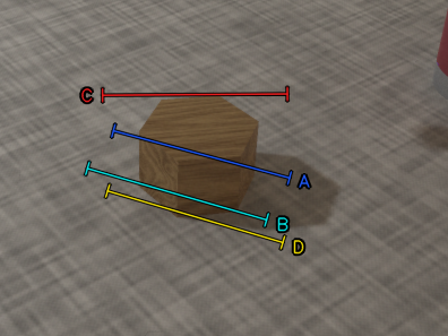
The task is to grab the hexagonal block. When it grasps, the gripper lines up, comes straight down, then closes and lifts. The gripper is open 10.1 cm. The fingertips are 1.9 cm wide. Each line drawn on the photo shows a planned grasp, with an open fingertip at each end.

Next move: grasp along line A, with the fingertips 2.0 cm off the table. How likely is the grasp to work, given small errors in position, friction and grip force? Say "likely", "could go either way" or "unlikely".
likely
